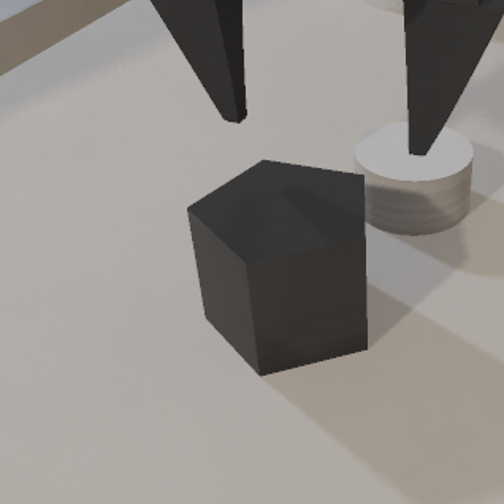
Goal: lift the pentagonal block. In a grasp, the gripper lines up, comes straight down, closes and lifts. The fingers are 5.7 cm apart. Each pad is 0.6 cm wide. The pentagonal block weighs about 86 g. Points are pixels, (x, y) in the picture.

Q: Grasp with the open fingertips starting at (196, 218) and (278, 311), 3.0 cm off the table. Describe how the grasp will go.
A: It's held firmly, and lifts cleanly.
